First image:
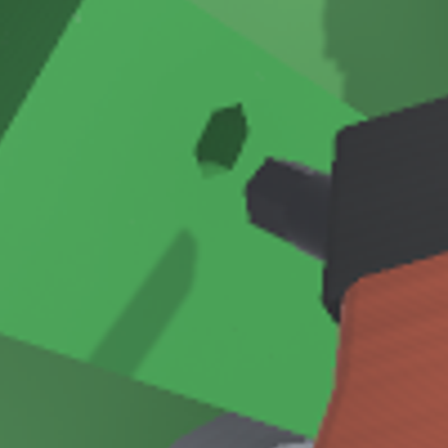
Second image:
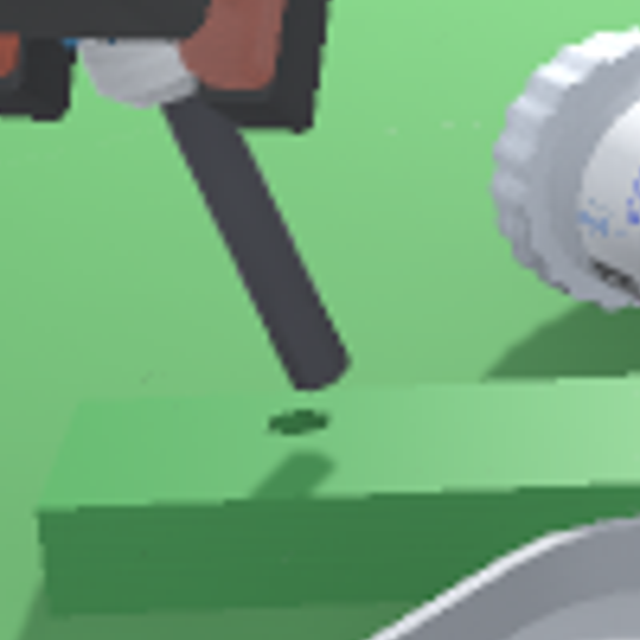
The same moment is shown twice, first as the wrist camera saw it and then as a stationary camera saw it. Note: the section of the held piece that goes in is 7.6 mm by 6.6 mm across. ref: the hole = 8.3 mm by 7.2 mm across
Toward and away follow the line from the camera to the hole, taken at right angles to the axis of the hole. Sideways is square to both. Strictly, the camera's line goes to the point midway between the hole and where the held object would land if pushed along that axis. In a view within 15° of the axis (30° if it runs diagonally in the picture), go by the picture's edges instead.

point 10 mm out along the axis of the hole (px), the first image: [284, 166]
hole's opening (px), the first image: [222, 140]
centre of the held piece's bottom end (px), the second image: [323, 379]

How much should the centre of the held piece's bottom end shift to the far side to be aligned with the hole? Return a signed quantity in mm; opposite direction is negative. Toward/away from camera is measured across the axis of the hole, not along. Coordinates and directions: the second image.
+3.0
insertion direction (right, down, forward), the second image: [0.08, 0.91, 0.40]
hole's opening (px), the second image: [298, 422]
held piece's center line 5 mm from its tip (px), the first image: [293, 200]
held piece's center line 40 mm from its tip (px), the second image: [184, 84]
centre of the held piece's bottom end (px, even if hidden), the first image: [271, 190]
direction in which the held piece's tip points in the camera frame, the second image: [0.40, 0.84, 0.37]
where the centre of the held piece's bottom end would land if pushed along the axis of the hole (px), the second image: [329, 429]
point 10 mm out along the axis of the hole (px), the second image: [290, 344]
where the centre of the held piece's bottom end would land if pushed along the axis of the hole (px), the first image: [231, 174]

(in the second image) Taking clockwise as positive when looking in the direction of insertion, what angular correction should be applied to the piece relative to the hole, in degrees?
-16.2°
